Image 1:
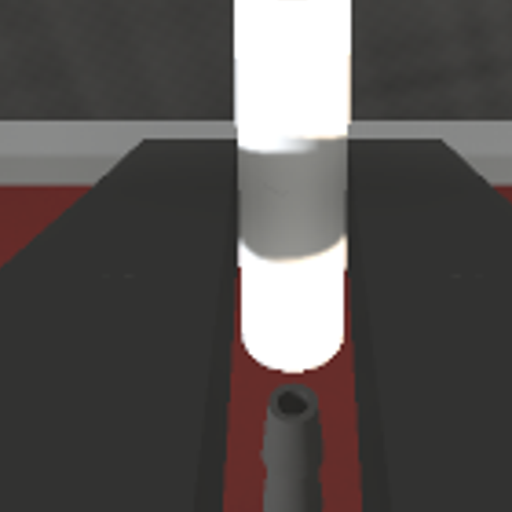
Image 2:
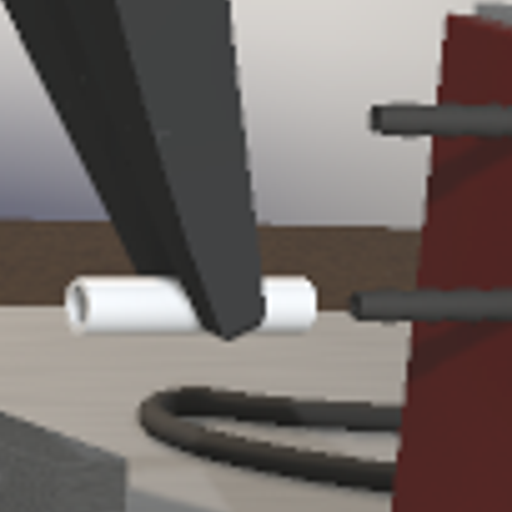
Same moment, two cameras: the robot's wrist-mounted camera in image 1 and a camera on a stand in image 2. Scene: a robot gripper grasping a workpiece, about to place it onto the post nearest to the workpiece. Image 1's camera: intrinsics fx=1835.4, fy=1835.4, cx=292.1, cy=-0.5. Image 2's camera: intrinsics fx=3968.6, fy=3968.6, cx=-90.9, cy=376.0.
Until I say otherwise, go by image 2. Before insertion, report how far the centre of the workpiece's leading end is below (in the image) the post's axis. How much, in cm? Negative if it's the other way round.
-0.01
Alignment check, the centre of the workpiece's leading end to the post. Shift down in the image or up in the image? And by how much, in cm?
down, 0.01 cm
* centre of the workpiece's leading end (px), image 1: (292, 334)
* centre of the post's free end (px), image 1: (293, 402)
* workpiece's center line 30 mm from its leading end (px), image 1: (292, 31)
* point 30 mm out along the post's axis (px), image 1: (293, 123)
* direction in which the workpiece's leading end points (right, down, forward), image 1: [0.00, 0.78, 0.62]
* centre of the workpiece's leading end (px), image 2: (304, 305)
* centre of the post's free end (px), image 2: (355, 305)
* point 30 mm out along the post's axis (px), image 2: (167, 307)
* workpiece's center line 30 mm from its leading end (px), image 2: (114, 306)
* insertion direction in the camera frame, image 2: [0.91, -0.01, 0.41]
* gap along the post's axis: 0.83 cm
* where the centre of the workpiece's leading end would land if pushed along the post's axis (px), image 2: (355, 305)
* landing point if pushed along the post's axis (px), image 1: (292, 404)
